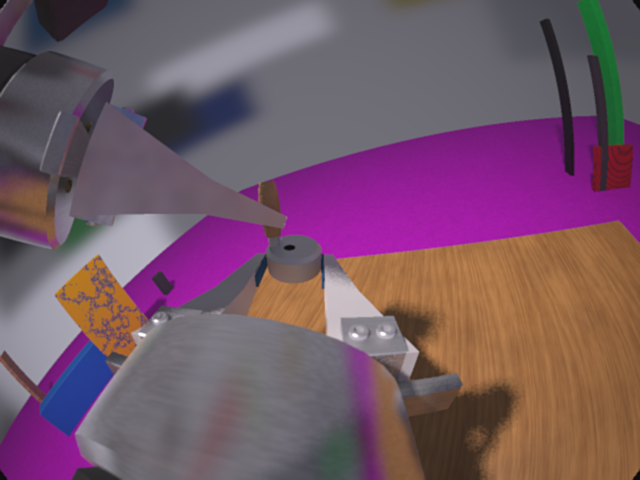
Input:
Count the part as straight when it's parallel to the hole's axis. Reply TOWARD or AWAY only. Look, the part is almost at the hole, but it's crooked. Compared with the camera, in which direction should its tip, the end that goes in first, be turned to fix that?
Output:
AWAY
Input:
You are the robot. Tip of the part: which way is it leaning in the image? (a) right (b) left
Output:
a
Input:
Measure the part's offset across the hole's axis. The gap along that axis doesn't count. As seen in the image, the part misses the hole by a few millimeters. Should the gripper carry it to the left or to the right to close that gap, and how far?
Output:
To the right, 9.0 mm
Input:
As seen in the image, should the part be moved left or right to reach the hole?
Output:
Right
